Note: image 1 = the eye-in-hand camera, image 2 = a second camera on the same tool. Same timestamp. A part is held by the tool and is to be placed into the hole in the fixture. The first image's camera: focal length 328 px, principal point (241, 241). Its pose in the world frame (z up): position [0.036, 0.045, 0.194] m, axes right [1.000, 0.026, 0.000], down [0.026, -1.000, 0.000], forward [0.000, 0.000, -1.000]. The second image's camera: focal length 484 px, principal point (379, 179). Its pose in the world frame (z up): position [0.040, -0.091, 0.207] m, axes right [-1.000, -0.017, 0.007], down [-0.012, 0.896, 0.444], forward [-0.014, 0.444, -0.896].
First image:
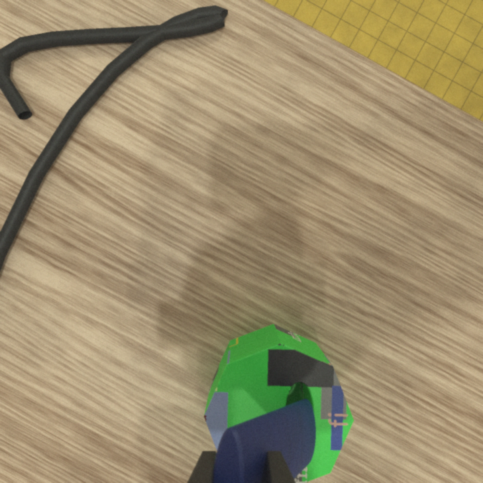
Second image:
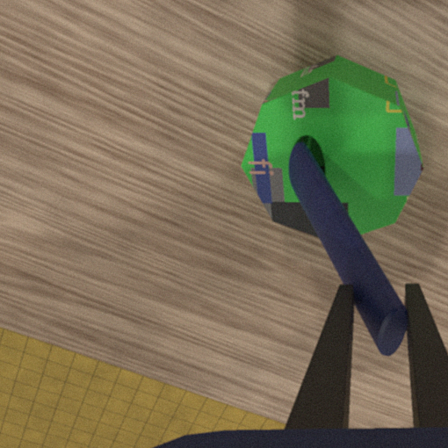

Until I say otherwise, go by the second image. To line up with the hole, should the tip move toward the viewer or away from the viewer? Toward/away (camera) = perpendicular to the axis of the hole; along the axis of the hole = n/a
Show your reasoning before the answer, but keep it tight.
The second image: tip at (299, 168), hole at (308, 172)
The first image: tip at (306, 430), hole at (299, 414)
Let g be the gap along the axis, d the offset away from the second image's camera, and s the offset to the right in the second image
s ≈ -2.9 mm
In the second image it looks -0.4 mm out along the axis: 0.45 g + 0.89 d + 0.02 s = -0.4
In the first image it looks 5.7 mm out along the axis: 0.49 g - 0.69 d - 0.54 s = 5.7
Solving: g = 4.6 mm, d = -2.7 mm
Answer: Away
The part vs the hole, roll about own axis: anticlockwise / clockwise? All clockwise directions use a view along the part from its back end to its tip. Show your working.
Across its tip, its midline runs from (290, 171) to (309, 165)
Matched to the hole, that would run from (290, 170) to (309, 165)
So it's rolled about 2° anticlockwise
Answer: Anticlockwise
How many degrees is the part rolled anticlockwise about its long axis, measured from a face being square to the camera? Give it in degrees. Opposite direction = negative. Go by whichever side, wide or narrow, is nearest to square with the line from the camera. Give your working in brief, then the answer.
Across its tip, its midline runs from (290, 171) to (309, 165)
Square to the camera, that would run from (290, 173) to (308, 163)
So it's rolled about 19° clockwise
Answer: -19
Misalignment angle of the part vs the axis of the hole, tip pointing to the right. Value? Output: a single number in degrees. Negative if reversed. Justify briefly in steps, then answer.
Tip at (299, 168)
50 mm back along its center line: (370, 293)
If it were straight, that would be at (268, 264)
The difference has a component of 110.2 px to the right
At about 4.23 px/mm, that's 110.2 / 4.23 = 26.1 mm
Its back end leans asin(26.1 / 50) = 31° that way, so its tip points to the left
Answer: -31
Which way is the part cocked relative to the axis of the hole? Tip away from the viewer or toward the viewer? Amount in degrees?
9° toward
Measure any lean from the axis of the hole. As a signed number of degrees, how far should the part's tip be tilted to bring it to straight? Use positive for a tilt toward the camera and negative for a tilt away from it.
-9°
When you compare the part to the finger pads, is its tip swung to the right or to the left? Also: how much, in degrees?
27° left
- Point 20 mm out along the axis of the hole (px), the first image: (309, 446)
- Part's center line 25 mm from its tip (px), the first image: (283, 445)
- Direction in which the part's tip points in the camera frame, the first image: [0.45, 0.30, 0.84]
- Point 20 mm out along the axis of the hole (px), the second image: (299, 202)
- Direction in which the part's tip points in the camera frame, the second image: [-0.46, -0.64, 0.62]
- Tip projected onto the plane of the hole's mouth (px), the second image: (301, 162)
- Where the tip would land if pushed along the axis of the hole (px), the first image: (303, 424)
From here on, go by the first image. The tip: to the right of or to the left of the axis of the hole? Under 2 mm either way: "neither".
neither
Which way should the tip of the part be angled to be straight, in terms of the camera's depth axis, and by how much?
Toward the camera, 27°
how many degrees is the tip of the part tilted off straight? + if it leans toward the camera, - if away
-27°
